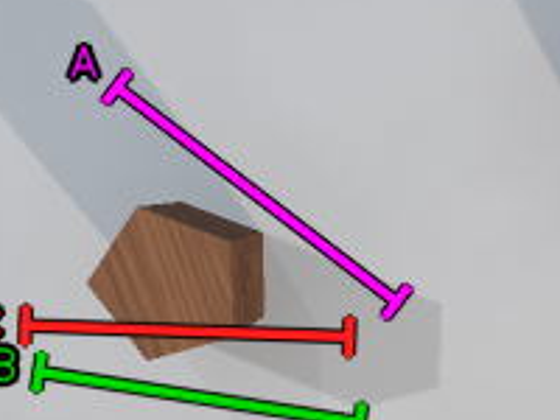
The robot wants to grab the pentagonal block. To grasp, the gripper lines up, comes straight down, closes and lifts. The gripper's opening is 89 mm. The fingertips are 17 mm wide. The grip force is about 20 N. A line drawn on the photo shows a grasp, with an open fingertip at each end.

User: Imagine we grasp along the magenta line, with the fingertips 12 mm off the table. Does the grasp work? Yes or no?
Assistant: No
